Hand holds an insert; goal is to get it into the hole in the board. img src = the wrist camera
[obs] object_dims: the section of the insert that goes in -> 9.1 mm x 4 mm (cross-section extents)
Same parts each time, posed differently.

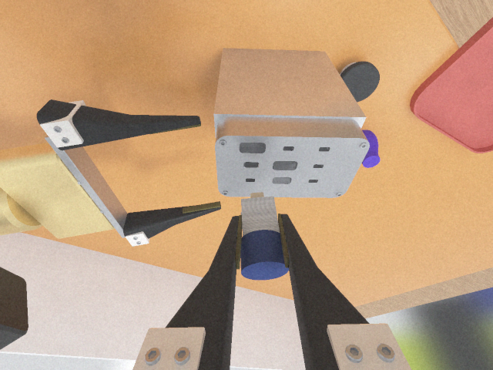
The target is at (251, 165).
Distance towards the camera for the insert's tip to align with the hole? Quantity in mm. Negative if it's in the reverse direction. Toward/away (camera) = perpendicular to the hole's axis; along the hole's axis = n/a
+6
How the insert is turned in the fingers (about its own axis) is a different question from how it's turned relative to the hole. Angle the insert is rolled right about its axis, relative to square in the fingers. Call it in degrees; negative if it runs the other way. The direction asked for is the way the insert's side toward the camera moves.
0

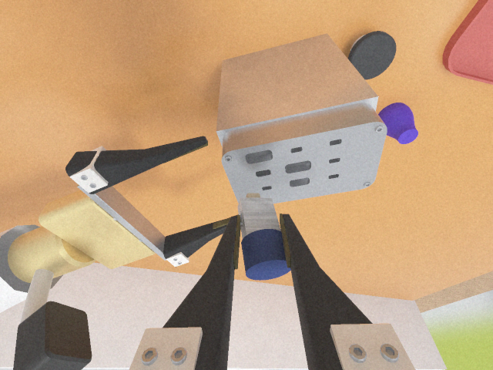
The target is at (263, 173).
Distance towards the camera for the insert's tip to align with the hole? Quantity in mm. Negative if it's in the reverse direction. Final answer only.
+5
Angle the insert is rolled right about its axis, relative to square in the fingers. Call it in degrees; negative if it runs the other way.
+16

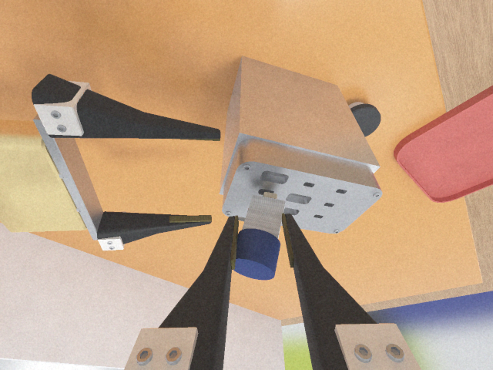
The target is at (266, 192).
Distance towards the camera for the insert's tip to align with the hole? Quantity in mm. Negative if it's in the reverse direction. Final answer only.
-1
